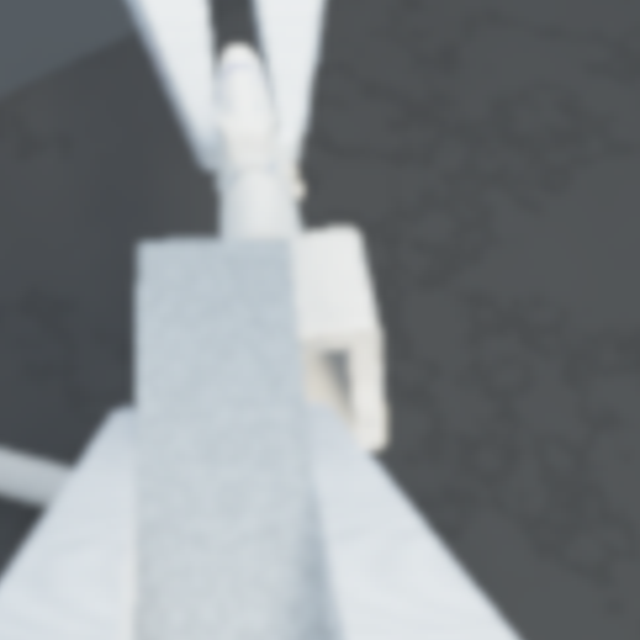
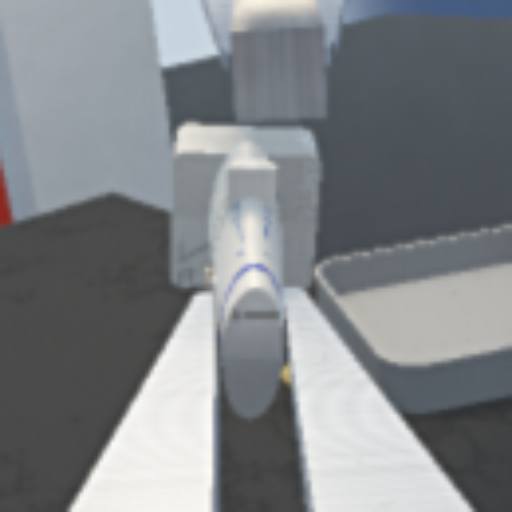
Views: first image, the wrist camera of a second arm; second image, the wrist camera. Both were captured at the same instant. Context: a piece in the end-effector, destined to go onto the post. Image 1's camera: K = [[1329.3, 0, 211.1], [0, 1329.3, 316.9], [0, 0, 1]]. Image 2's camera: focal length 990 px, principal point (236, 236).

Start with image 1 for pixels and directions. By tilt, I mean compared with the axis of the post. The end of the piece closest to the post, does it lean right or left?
It leans right.

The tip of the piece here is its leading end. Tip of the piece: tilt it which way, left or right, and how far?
2° to the left

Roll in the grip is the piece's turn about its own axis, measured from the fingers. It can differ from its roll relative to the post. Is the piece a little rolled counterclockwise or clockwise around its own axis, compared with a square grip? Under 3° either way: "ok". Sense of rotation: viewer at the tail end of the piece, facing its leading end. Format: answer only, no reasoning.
clockwise

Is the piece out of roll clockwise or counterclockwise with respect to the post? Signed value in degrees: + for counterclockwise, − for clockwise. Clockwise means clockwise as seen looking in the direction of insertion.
-6

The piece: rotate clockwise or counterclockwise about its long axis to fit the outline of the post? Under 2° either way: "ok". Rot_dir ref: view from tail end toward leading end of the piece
counterclockwise

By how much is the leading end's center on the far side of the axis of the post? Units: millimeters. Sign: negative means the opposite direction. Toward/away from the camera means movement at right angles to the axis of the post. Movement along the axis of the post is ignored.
20
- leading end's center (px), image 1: (283, 403)
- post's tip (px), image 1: (217, 292)
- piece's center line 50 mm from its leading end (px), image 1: (248, 137)
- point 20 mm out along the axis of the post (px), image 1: (212, 171)
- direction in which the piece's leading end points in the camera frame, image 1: [0.07, 0.73, -0.68]
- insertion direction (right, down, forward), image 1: [0.03, 0.73, -0.68]
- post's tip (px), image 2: (279, 75)
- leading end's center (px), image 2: (242, 190)
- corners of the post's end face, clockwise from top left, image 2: (230, 31), (324, 26), (327, 117), (235, 122)
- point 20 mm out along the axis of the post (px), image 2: (281, 105)
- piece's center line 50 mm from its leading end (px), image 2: (250, 318)
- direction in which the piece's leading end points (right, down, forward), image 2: [-0.02, -0.38, 0.93]
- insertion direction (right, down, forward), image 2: [0.03, -0.38, 0.93]
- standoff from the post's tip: 1 mm
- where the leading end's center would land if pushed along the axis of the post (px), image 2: (242, 189)
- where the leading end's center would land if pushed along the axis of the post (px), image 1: (284, 407)
